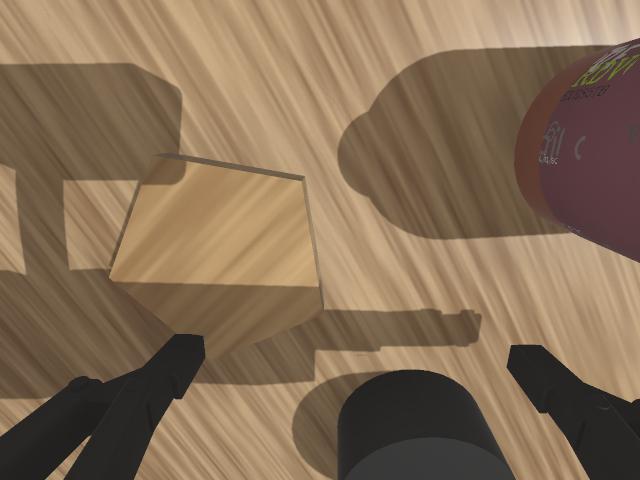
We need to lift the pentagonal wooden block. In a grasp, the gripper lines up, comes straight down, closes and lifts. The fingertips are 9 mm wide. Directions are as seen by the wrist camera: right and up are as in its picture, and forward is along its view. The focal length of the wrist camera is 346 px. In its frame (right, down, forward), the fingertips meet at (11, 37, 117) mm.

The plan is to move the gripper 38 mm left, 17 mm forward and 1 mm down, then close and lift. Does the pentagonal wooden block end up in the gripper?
No.
